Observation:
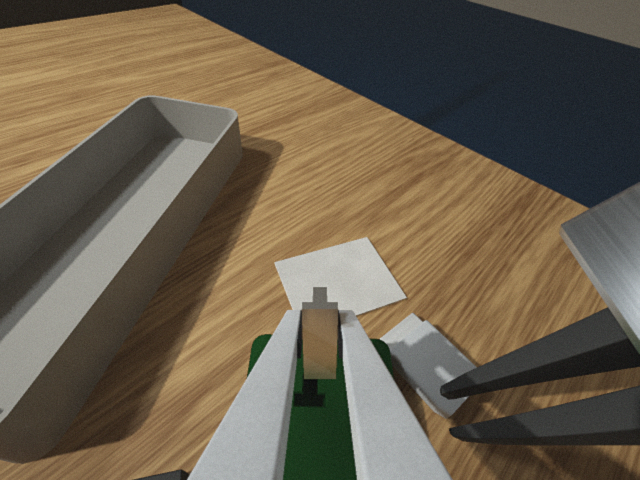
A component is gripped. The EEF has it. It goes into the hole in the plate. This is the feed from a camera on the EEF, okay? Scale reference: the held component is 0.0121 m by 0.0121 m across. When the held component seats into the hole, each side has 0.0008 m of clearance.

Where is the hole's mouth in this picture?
(310, 389)

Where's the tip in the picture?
(319, 366)

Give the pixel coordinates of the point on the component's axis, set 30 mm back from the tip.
(319, 307)

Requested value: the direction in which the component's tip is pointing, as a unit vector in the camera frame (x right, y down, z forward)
[0.00, 0.87, 0.48]

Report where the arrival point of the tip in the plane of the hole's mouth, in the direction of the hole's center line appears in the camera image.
(315, 389)

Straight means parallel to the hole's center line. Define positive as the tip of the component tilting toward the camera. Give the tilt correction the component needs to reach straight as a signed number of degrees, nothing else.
-19

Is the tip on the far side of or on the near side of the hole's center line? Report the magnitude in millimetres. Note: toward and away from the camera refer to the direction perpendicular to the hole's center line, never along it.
0 mm

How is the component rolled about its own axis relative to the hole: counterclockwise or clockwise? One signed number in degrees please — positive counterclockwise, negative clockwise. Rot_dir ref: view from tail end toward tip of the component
0

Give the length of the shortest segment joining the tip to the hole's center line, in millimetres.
2 mm
